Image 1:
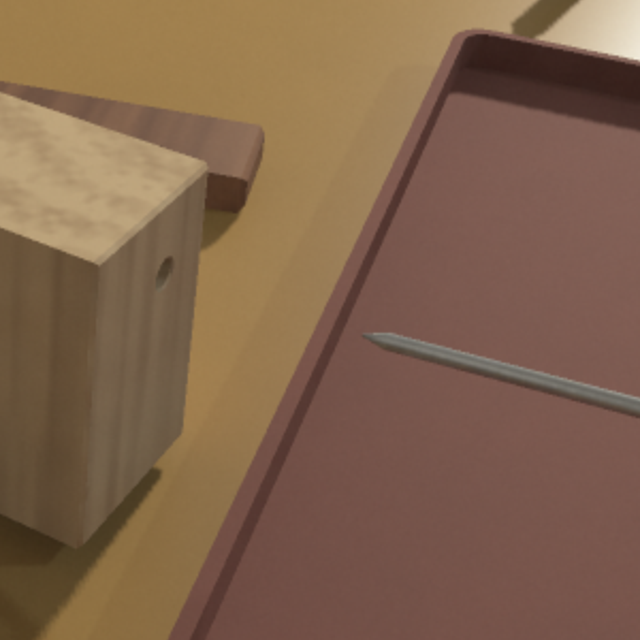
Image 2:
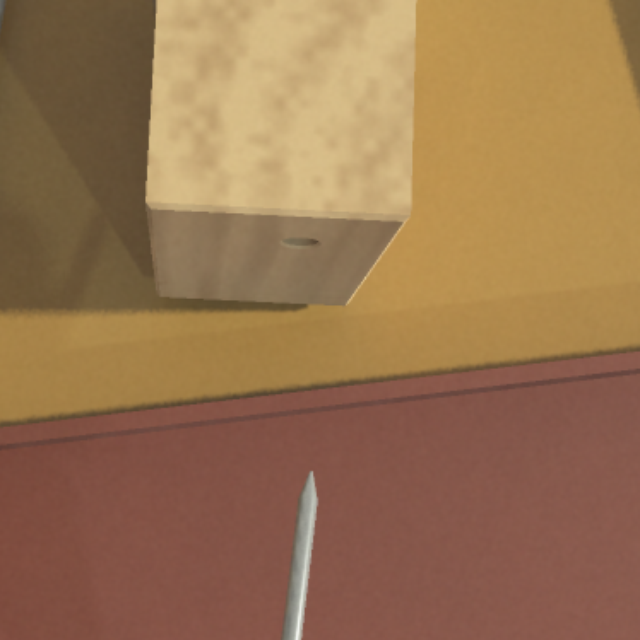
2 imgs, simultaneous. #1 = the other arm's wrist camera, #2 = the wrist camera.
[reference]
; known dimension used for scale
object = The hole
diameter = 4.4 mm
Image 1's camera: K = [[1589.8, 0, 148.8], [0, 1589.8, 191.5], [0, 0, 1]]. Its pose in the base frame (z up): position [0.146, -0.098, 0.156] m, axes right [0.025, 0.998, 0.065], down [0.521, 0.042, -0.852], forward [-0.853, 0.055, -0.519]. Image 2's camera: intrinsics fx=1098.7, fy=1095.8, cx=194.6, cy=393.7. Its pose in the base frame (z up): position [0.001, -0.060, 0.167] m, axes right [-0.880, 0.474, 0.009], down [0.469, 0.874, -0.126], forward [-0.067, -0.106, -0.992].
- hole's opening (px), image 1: (164, 274)
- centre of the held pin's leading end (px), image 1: (362, 335)
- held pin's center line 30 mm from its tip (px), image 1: (591, 395)
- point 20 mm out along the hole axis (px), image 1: (301, 325)
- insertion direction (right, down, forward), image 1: [-0.87, -0.31, 0.39]
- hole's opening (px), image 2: (300, 243)
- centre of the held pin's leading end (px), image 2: (311, 471)
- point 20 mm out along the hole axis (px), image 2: (294, 407)
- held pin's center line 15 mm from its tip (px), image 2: (295, 599)
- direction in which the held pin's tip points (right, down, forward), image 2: [0.15, -0.94, 0.31]
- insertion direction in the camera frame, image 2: [0.05, -0.99, 0.13]
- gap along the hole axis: 27 mm
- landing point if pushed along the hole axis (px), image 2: (319, 243)
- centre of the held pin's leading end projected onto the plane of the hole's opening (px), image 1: (173, 264)
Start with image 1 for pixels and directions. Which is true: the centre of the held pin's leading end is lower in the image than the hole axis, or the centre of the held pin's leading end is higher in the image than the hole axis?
higher
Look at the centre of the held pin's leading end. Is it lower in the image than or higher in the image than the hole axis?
higher
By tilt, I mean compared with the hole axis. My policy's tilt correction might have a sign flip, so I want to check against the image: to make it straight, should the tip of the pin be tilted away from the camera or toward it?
The tip should be tilted toward the camera.
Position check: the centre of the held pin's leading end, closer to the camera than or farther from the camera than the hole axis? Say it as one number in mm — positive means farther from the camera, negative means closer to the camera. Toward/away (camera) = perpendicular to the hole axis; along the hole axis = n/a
2
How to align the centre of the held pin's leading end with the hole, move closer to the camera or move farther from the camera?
closer
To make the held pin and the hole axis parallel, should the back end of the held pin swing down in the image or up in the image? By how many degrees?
down, 5 degrees
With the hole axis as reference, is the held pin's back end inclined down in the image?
no
